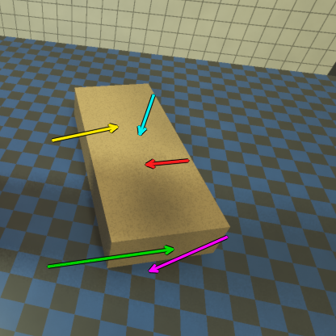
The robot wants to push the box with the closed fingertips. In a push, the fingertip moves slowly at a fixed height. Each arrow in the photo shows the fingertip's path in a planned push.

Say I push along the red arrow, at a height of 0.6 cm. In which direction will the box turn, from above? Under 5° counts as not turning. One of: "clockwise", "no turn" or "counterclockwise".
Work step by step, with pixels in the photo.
The push goes from [187, 160] to [147, 164].
In the photo, it goes mostly left.
The center of mass is at [132, 156]. Projected to the push's height, it's at [130, 166].
The push's line passes through the center of mass.
Pushing left, through the center of mass, slides it with almost no turn.
Answer: no turn
